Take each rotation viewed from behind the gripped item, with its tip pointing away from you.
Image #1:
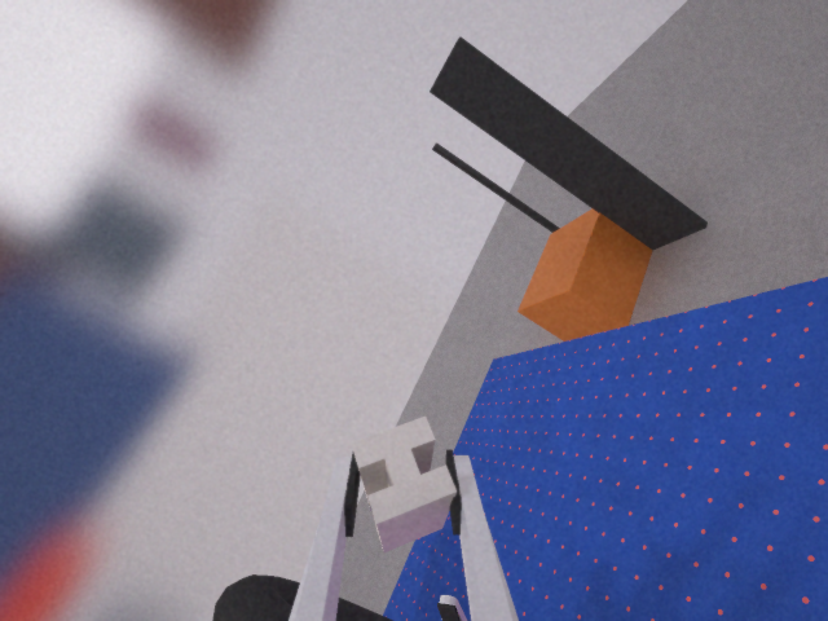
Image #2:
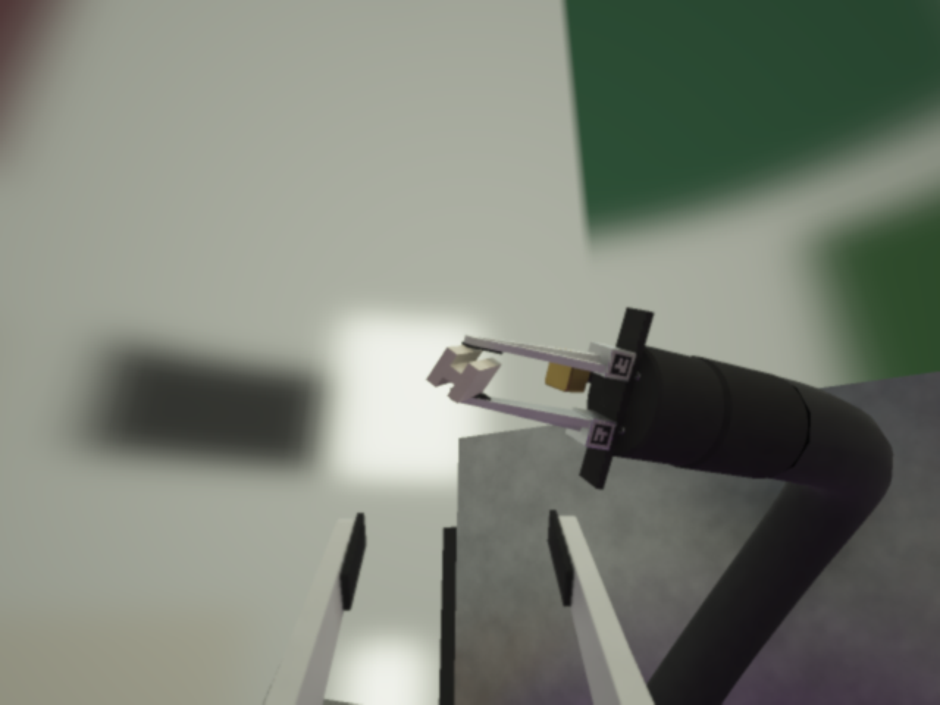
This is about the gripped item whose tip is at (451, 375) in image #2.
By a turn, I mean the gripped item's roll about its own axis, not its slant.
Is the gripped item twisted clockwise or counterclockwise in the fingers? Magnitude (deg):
counterclockwise, 20°
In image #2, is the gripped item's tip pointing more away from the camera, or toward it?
toward
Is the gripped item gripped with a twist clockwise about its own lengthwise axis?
no
